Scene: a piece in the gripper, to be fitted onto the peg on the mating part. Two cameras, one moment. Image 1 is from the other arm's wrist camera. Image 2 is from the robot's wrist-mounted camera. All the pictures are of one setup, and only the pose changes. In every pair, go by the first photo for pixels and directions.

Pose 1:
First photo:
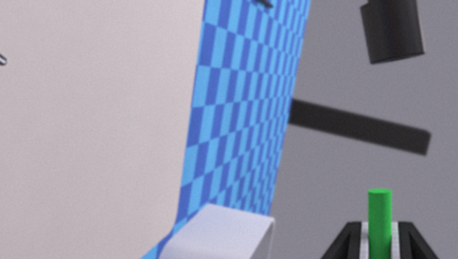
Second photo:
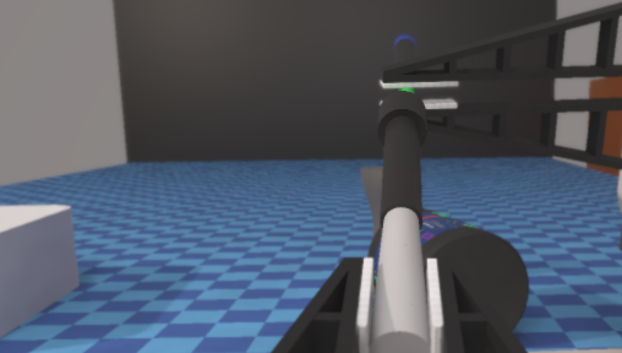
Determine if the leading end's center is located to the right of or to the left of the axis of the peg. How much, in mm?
4 mm right

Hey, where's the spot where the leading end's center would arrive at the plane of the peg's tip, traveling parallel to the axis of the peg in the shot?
(396,189)

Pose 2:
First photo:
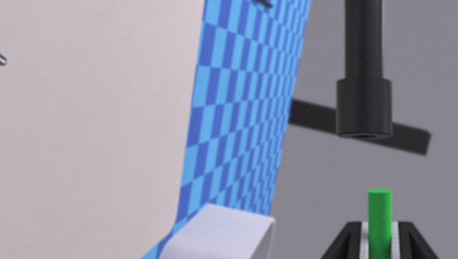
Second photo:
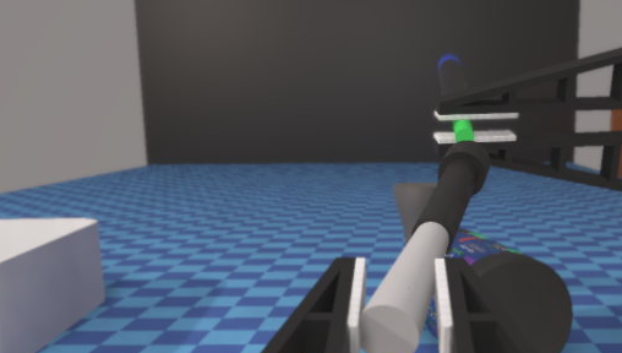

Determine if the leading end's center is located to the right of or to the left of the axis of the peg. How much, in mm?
3 mm left

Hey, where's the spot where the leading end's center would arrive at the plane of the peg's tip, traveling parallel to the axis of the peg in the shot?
(364,191)

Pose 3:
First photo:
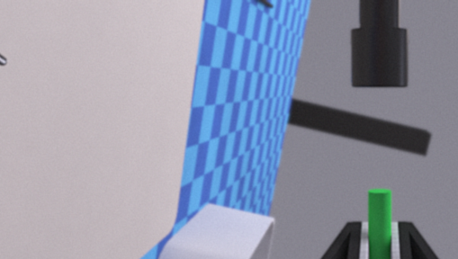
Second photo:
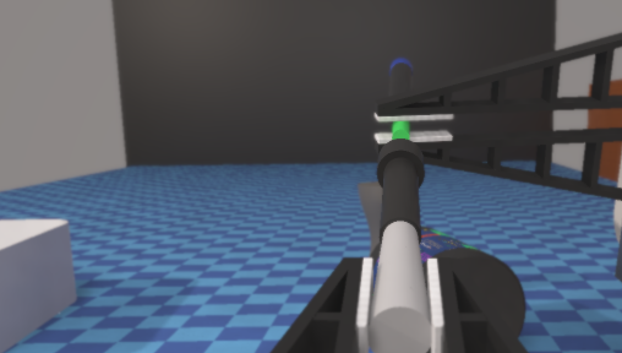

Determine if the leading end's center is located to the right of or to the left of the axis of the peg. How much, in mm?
0 mm

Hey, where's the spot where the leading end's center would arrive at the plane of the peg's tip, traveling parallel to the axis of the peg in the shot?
(379,190)

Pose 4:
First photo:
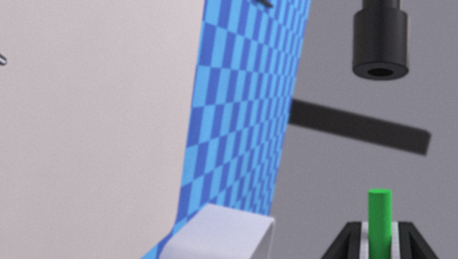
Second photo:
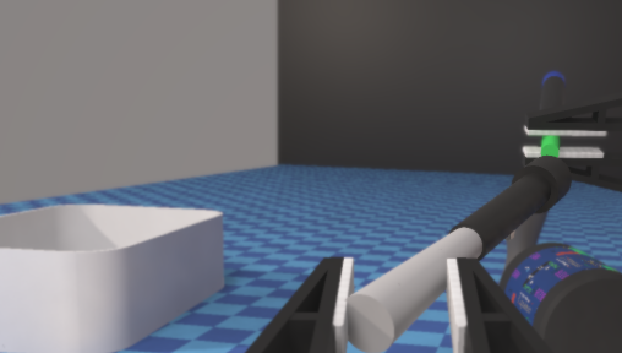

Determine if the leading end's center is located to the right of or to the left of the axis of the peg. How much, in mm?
0 mm

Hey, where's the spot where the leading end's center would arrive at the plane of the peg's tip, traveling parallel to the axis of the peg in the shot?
(380,190)
